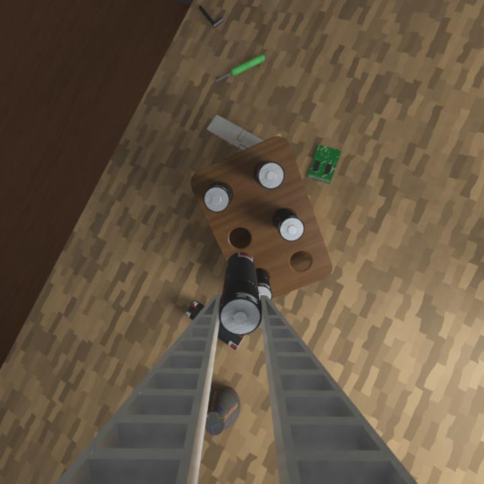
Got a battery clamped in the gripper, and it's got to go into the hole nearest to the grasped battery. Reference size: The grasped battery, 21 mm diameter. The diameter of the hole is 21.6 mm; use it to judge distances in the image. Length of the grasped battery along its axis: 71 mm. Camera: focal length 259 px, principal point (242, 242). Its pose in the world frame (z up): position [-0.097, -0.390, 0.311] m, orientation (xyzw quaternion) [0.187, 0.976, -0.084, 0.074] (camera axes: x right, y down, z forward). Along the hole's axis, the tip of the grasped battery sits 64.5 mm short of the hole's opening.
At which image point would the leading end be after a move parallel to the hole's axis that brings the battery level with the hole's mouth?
(241, 240)
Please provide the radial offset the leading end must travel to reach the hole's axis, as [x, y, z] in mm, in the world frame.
[0.0, -2.2, 1.1]
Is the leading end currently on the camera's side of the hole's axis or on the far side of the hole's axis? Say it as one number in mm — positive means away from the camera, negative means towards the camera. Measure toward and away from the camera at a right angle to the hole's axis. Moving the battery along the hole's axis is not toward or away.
2.3
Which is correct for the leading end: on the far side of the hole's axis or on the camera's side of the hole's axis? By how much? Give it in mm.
far side, 2.3 mm
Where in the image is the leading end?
(240, 265)
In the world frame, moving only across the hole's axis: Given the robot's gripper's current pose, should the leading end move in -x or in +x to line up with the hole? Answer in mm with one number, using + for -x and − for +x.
0.0
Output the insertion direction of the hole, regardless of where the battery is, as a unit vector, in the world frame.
[0.00, -0.45, -0.89]
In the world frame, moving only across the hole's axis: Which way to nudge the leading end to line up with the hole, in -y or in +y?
-y
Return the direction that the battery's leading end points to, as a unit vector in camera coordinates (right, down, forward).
[0.00, -0.27, 0.96]
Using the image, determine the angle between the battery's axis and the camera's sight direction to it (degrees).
20.9°
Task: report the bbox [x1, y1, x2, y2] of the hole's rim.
[229, 227, 251, 248]
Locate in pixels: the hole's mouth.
(240, 238)
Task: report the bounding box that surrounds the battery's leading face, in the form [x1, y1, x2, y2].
[226, 251, 255, 278]
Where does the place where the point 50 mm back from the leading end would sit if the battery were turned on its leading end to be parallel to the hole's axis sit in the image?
(240, 298)
